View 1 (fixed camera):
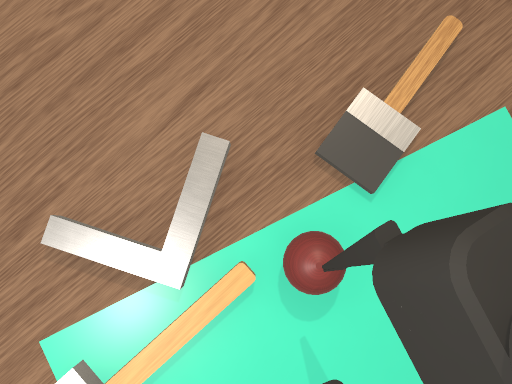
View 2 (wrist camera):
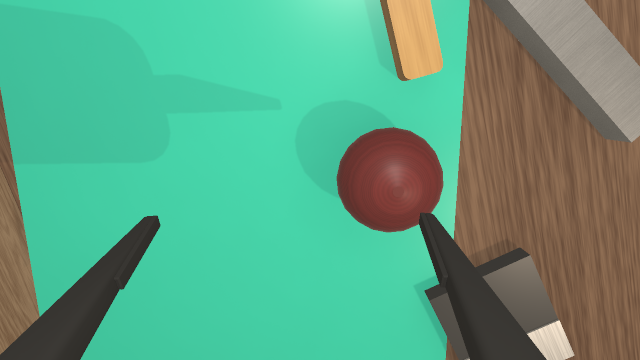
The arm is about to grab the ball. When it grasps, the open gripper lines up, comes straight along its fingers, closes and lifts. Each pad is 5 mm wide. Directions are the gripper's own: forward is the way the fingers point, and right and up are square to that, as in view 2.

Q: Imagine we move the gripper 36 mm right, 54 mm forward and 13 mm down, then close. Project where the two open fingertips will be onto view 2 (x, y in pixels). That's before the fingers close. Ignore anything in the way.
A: (280, 172) and (467, 169)

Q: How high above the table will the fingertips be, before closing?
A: 35 mm

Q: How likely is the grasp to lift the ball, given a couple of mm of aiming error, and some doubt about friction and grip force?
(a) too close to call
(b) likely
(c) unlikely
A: a

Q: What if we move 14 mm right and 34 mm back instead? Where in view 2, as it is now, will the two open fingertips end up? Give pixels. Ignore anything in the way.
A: (165, 295) and (498, 293)

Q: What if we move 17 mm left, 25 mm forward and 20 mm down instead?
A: (154, 221) and (362, 219)

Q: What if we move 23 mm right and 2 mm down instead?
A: (226, 224) and (485, 222)

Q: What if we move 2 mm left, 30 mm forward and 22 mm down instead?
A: (192, 219) and (395, 217)
